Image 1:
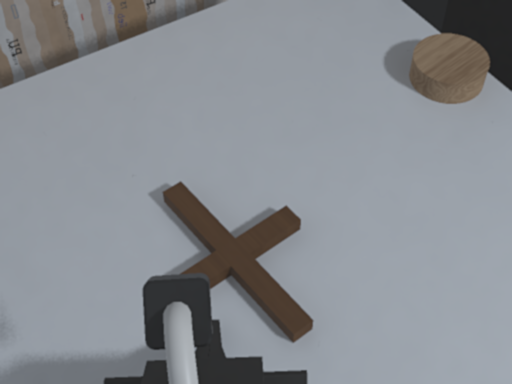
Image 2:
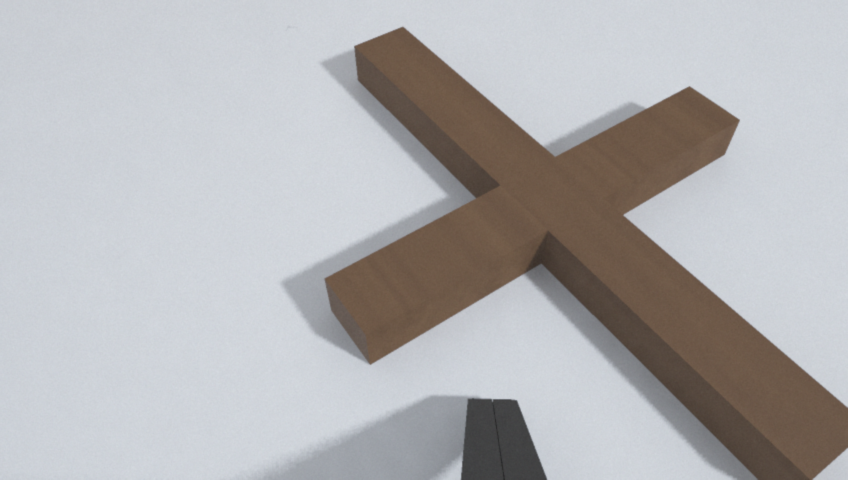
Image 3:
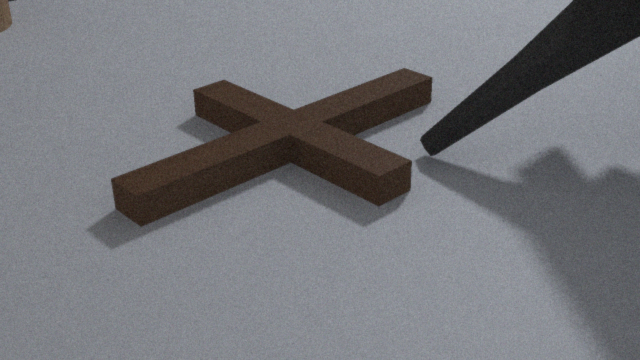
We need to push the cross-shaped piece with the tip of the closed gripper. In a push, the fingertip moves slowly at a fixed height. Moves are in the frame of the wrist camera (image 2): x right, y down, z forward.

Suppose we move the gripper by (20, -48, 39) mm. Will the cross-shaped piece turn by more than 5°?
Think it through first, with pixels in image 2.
The push goes from (491, 408) to (553, 193).
In image 2, it goes mostly up.
The center of mass is at (548, 209). Projected to the push's height, it's at (547, 214).
The push's line passes through the center of mass.
Pushing up, through the center of mass, slides it with almost no turn.
Answer: No.
